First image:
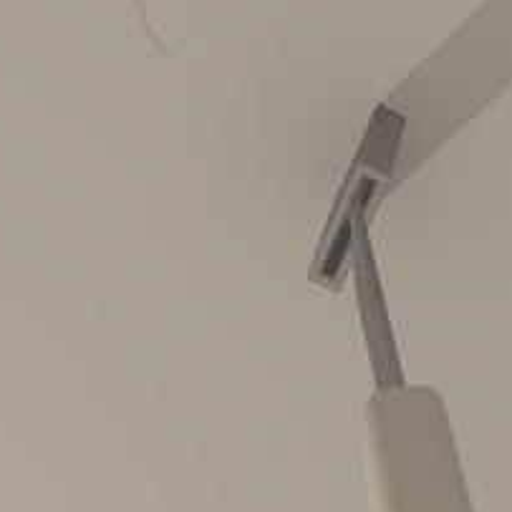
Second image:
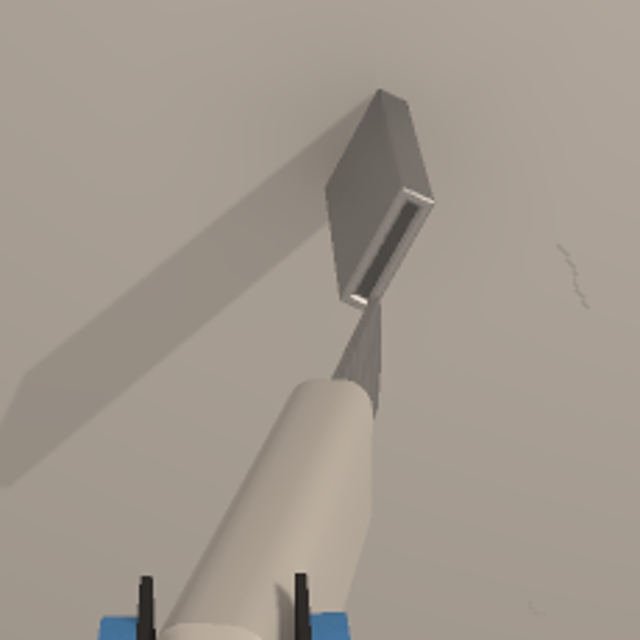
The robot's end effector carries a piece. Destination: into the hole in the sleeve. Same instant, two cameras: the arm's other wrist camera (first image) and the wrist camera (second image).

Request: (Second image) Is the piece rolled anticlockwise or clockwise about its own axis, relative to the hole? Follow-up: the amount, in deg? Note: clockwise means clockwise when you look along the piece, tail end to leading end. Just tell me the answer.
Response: 27° anticlockwise

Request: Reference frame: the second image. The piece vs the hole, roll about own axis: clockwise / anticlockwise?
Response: anticlockwise

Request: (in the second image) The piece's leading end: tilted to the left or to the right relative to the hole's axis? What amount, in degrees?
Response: 7° right

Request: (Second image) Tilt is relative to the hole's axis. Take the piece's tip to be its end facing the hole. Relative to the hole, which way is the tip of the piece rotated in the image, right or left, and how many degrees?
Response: Right, 7 degrees

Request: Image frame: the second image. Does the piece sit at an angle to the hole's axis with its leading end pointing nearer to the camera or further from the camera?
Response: further

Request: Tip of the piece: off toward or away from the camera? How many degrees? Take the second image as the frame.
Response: Away, 14°

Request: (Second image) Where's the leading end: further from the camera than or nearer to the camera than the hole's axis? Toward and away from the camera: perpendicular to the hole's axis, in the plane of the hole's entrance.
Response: further

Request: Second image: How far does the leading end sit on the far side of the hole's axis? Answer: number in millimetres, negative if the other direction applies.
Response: 6
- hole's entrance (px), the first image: (348, 228)
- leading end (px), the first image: (352, 224)
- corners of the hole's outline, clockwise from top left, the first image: (363, 176), (376, 182), (333, 279), (320, 273)
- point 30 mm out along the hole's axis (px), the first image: (332, 276)
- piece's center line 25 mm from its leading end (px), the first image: (369, 298)
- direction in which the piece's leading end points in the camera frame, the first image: [-0.16, -0.61, 0.77]
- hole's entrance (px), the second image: (386, 252)
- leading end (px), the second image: (379, 341)
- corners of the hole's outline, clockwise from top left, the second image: (407, 202), (419, 208), (367, 301), (354, 295)
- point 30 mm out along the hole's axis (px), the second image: (401, 327)
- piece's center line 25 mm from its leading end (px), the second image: (363, 379)
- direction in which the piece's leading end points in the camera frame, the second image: [0.19, -0.24, 0.95]
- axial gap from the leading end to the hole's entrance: 22 mm
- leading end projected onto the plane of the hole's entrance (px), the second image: (369, 286)
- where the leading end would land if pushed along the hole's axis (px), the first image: (362, 192)

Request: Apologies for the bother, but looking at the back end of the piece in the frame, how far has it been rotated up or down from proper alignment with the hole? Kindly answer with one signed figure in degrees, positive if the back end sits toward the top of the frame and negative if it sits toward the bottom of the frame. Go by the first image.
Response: -12°
